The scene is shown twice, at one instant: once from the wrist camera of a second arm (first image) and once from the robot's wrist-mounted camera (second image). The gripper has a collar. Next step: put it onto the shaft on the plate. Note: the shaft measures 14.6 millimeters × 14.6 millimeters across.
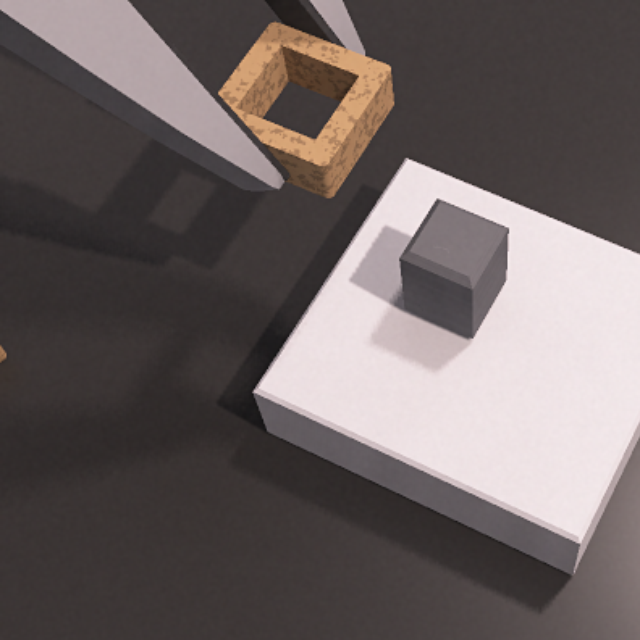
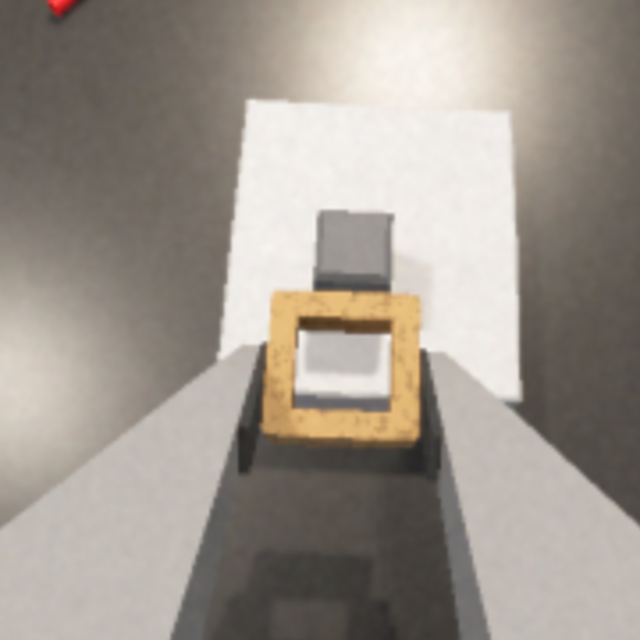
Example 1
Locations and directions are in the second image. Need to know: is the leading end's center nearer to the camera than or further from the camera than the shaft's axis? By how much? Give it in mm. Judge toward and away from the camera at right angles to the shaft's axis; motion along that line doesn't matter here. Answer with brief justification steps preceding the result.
The second image: leading end at (342, 377), shaft at (354, 243)
The first image: leading end at (304, 126), shaft at (454, 238)
Let g be the gap along the axis, d the offset away from the second image's camera, and s the offset to the right in the second image
s ≈ -0.8 mm
In the second image it looks -22.0 mm out along the axis: 0.37 g + 0.93 d + 0.01 s = -22.0
In the first image it looks 19.9 mm out along the axis: 0.55 g - 0.4 d - 0.73 s = 19.9
Solving: g = 13.9 mm, d = -29.2 mm
Final answer: 29.2 mm nearer

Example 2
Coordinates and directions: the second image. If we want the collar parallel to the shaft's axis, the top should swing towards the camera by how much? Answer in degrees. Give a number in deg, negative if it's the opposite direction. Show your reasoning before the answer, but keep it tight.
If it were straight, the collar would be seen about 13° from end-on
It's seen about 13° from end-on
Its top leans 13 - 13 = 0°
Final answer: 0
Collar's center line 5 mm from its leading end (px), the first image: (301, 107)
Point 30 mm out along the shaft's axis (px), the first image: (451, 132)
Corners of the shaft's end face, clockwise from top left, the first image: (440, 202), (498, 226), (469, 276), (409, 251)
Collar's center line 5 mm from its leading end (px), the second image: (343, 369)
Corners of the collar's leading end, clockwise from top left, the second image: (274, 306), (416, 311), (414, 449), (265, 443)
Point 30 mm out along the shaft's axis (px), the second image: (358, 175)
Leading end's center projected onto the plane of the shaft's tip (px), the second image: (342, 395)
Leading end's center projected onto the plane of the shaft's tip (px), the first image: (314, 175)
